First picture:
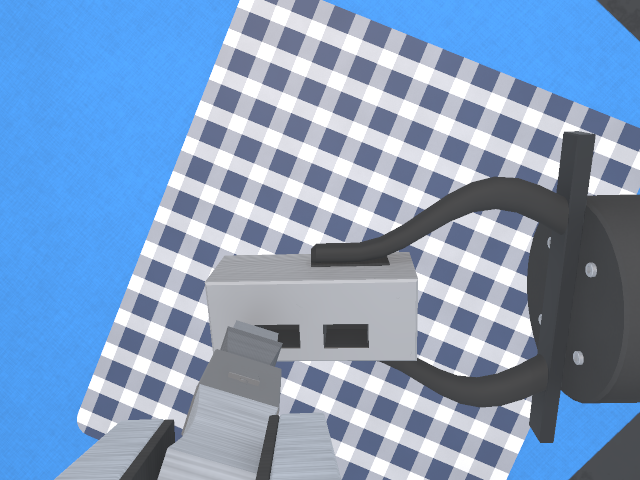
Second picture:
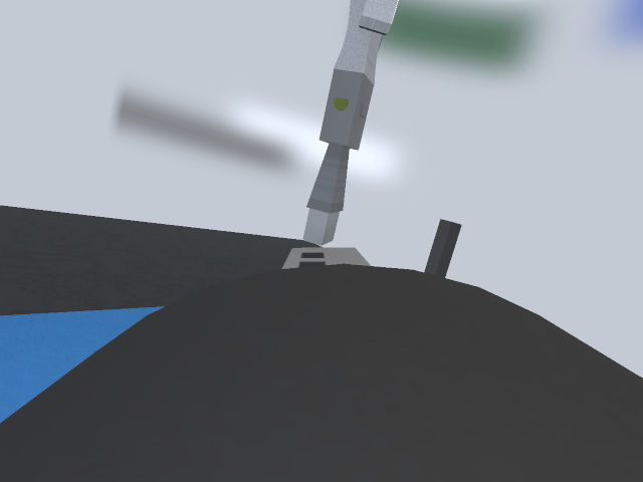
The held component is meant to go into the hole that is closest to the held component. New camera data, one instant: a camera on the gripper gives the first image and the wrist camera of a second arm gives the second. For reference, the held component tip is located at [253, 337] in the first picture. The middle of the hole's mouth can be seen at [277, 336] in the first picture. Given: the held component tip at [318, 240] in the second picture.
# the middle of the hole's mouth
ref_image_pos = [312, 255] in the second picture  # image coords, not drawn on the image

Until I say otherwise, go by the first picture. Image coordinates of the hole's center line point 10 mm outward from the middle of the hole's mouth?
[273, 350]
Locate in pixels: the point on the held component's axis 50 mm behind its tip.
[238, 392]
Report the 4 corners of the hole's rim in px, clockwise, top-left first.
[255, 325], [298, 325], [299, 347], [257, 347]
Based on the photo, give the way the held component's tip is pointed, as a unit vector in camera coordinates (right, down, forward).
[-0.05, -0.08, 1.00]
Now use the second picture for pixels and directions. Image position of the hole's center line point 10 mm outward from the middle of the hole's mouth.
[312, 231]
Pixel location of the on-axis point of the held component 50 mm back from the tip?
[344, 123]
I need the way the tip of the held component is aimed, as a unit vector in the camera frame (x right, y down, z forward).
[-0.21, 0.95, 0.23]
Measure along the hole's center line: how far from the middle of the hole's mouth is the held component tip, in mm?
5.2 mm
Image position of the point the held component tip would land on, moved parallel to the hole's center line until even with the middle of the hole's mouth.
[318, 252]
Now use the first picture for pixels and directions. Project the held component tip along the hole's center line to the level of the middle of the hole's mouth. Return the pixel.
[256, 330]
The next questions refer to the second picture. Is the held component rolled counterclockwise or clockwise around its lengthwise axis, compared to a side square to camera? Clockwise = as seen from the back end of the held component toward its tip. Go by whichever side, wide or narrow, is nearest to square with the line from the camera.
Clockwise
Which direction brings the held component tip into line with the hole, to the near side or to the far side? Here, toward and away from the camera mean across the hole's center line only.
Near side
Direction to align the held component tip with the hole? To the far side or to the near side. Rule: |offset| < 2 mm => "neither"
Near side
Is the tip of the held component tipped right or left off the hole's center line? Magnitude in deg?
Left, 12.3 degrees
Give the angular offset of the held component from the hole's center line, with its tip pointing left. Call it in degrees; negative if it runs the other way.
+12.3
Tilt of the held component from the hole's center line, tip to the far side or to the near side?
Far side
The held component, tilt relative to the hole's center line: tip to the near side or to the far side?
Far side
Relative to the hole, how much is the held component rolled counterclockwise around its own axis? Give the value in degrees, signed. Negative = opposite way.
-20.9
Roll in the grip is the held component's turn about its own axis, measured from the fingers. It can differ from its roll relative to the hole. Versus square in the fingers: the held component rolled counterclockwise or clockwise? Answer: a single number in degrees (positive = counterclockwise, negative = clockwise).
-20.5
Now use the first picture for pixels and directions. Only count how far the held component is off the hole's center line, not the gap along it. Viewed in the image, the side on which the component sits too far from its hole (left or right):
Left
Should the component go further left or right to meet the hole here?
right
